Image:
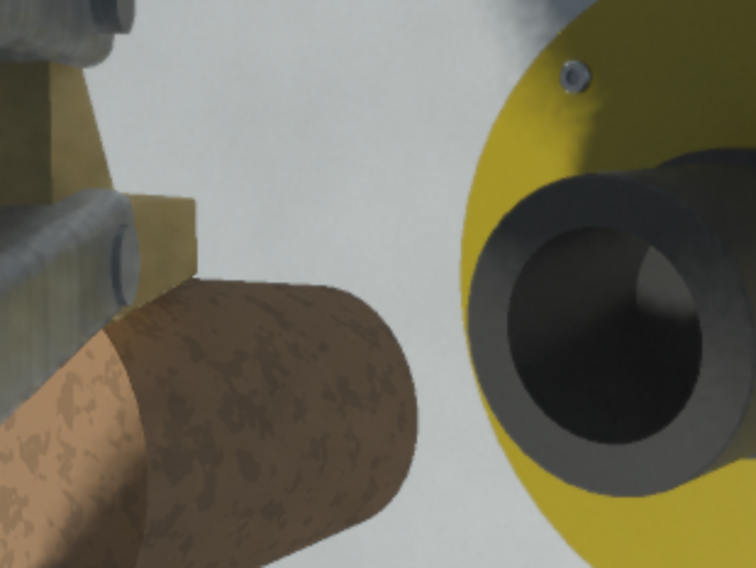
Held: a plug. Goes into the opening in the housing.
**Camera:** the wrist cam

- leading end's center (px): (323, 404)
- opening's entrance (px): (599, 335)
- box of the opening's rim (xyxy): [507, 226, 701, 444]
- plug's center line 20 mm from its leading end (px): (166, 433)
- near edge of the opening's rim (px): (697, 310)
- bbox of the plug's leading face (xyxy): [240, 285, 417, 526]
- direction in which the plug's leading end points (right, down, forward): [0.69, 0.01, 0.72]
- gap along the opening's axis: 52.4 mm
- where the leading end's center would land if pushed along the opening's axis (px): (601, 335)
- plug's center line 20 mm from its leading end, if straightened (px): (171, 443)

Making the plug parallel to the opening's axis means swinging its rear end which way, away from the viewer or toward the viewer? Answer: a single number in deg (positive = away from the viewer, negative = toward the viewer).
-1

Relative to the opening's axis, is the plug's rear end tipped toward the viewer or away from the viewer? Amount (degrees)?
1 degree away

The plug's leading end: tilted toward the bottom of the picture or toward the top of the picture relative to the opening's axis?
down
